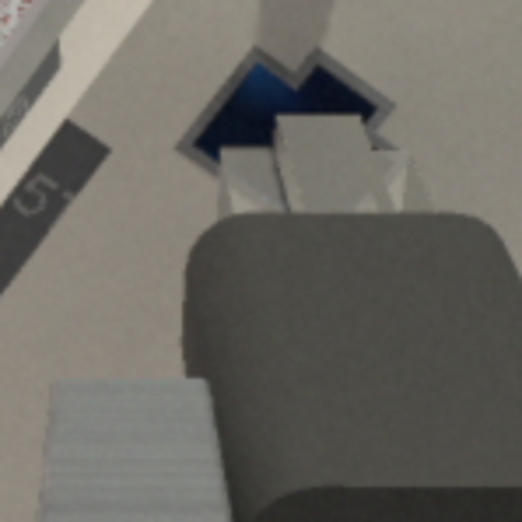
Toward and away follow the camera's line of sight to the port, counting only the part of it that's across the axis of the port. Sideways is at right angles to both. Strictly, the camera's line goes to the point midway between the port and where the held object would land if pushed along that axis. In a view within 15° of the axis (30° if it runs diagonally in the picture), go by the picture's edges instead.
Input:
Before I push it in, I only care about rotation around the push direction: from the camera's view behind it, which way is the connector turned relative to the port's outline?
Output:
Counterclockwise
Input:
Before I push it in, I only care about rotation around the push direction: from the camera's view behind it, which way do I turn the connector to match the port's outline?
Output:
Clockwise
